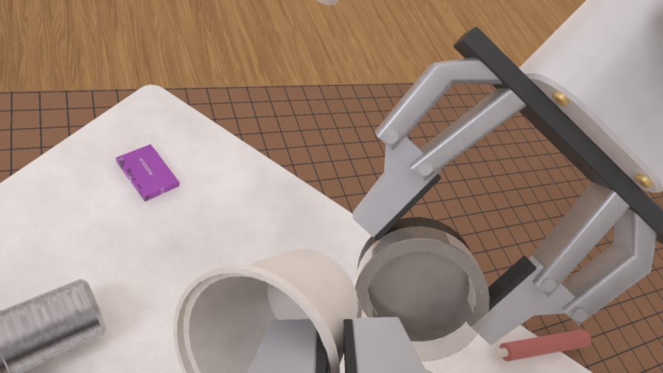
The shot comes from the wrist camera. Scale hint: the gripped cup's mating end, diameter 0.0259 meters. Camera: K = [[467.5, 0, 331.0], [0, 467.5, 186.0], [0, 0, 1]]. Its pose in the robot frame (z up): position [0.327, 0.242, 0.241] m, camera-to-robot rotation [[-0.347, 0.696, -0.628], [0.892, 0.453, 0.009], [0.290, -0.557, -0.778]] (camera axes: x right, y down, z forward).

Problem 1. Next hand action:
Swing the gripped cup's tail end 17° right, pivoting on its leading end. Shift the gripped cup 31.2 mm right and 15.3 mm to the far side. Then push it straight in.
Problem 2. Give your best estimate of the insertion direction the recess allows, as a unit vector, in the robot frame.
[-0.80, 0.00, -0.60]
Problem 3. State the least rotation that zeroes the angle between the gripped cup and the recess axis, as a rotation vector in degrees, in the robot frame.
[-9, -8, 12]
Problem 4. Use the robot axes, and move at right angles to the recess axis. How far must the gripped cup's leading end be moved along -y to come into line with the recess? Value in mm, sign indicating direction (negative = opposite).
-34.8
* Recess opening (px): (420, 302)
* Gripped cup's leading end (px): (310, 297)
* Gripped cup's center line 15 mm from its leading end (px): (281, 325)
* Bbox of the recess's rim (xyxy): [367, 251, 475, 350]
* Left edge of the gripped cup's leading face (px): (266, 287)
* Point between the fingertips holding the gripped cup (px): (335, 339)
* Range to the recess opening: 15.7 cm
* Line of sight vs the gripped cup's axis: 36°
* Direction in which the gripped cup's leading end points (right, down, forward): [0.39, -0.21, 0.90]
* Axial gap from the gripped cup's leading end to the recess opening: 32.1 mm
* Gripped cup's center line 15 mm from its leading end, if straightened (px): (300, 327)
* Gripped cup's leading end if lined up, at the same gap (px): (431, 360)
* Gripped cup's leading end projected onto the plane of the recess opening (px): (324, 252)
